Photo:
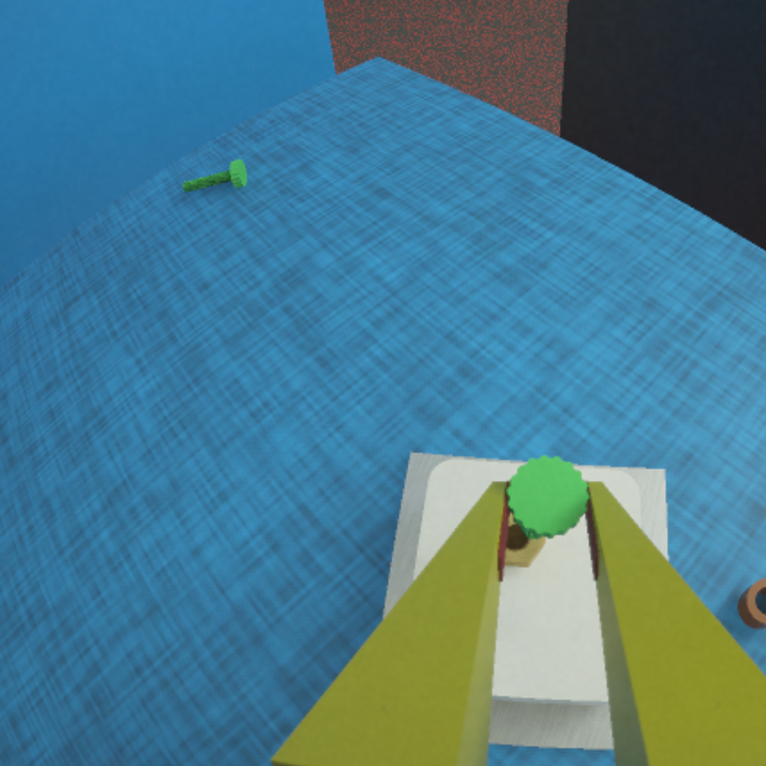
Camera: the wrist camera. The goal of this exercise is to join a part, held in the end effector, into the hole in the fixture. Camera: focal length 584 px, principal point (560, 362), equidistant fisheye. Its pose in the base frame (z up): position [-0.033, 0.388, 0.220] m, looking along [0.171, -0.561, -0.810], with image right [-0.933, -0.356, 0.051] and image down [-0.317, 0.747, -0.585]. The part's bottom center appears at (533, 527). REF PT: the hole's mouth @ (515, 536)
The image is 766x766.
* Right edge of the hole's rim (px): (528, 536)
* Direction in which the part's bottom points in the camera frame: [-0.12, 0.44, 0.89]
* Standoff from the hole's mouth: 9.4 mm
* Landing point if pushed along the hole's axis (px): (533, 537)
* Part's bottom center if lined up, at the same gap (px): (514, 526)

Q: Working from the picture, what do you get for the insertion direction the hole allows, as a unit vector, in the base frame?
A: [0.00, 0.00, -1.00]

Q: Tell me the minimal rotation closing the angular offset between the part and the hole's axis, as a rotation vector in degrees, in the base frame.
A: [8, 7, 0]

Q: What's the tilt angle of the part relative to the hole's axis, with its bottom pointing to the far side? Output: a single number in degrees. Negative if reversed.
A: 9.8

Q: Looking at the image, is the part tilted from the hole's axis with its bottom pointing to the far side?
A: Yes

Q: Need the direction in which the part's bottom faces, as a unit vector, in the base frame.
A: [0.12, -0.13, -0.98]

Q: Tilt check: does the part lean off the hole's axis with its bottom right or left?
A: Left

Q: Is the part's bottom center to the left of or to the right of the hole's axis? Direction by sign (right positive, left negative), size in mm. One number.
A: 6.0

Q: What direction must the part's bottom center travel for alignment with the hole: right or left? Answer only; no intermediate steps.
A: Left

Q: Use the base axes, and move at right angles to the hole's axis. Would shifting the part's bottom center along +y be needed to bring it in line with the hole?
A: Yes
